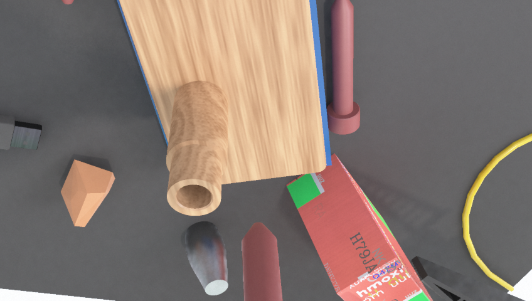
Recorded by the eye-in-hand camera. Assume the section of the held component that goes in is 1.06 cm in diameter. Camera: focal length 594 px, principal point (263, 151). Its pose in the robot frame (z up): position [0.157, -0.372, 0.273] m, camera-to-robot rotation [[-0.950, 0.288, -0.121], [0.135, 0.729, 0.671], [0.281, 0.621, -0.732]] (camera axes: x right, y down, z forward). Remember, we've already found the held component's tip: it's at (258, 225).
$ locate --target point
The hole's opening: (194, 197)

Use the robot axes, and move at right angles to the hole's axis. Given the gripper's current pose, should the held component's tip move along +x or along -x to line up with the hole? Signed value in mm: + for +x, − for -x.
25
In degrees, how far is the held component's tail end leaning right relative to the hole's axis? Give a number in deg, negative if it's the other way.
2
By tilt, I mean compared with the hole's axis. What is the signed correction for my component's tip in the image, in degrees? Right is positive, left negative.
2°
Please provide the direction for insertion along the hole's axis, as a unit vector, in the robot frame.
[-0.25, 0.00, -0.97]
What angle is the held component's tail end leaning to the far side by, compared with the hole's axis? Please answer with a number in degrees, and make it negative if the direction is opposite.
0
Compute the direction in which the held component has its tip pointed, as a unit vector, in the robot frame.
[-0.23, 0.00, -0.97]
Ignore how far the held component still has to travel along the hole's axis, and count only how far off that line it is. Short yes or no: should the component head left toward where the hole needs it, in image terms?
Yes
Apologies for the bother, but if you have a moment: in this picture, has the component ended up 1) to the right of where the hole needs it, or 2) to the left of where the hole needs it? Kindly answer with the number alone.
1
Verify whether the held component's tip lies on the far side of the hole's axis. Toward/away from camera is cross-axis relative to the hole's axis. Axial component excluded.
No
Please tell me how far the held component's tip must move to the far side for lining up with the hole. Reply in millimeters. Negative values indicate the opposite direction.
22
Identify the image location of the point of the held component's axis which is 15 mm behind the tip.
(260, 265)
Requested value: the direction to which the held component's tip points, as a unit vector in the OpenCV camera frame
[-0.06, -0.67, 0.74]
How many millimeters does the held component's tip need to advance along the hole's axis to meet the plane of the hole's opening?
32 mm
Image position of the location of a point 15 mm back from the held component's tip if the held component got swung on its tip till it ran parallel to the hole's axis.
(259, 265)
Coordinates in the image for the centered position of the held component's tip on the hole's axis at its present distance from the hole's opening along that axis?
(188, 268)
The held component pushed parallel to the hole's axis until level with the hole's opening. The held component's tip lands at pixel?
(256, 155)
